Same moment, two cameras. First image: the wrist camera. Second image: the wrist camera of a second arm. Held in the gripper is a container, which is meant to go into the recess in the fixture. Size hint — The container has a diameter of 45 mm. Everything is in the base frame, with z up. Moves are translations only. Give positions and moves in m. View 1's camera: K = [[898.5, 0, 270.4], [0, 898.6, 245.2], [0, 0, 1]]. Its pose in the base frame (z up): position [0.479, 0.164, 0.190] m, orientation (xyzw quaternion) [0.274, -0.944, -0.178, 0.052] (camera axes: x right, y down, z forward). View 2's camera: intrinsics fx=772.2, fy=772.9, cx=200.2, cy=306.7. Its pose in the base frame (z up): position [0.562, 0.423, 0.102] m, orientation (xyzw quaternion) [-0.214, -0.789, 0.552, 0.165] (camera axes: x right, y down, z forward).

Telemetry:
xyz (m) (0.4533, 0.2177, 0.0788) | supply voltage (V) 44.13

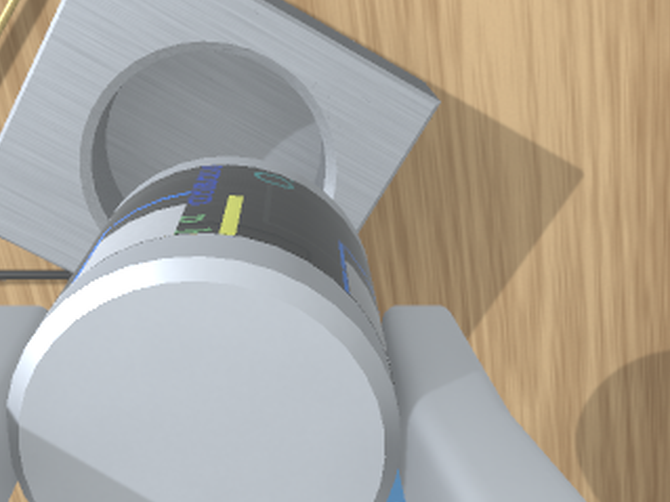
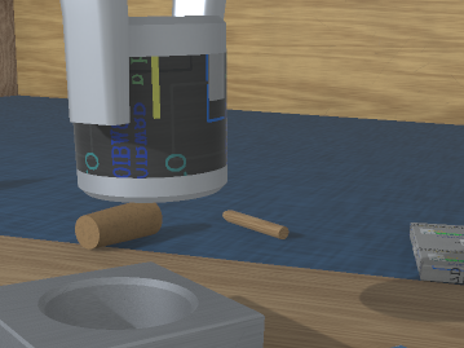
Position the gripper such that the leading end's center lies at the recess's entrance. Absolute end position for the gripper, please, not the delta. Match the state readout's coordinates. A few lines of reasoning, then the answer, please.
Now at (0.4533, 0.2177, 0.0788)
Move by (0.0098, -0.0044, -0.0360)
x: 0.4533 + 0.0098 = 0.4631
y: 0.2177 - 0.0044 = 0.2133
z: 0.0788 - 0.0360 = 0.0428
=> (0.4631, 0.2133, 0.0428)

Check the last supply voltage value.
44.13 V
